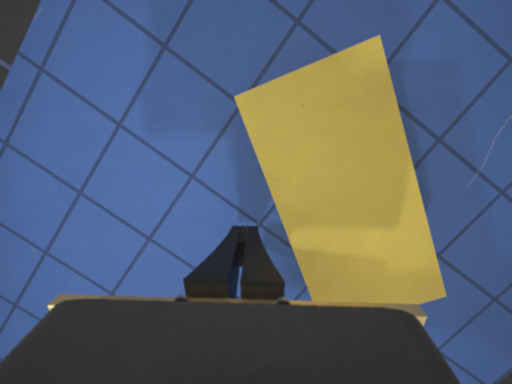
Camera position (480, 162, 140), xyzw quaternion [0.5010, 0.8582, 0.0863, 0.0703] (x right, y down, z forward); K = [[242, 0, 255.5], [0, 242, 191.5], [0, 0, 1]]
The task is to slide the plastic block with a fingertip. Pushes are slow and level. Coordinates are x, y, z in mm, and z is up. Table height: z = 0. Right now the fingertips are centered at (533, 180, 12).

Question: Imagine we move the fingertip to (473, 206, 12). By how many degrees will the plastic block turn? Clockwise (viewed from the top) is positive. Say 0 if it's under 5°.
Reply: 19

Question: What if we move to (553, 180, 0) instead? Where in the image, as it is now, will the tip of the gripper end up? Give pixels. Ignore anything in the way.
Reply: (231, 256)

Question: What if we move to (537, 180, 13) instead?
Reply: (242, 243)

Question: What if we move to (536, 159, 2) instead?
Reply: (212, 217)
